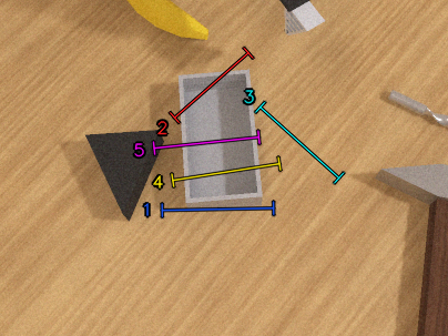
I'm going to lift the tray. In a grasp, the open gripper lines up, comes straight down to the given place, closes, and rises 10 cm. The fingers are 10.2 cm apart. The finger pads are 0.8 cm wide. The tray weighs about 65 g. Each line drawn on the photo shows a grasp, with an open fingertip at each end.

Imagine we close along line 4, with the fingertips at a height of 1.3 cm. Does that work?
Yes.
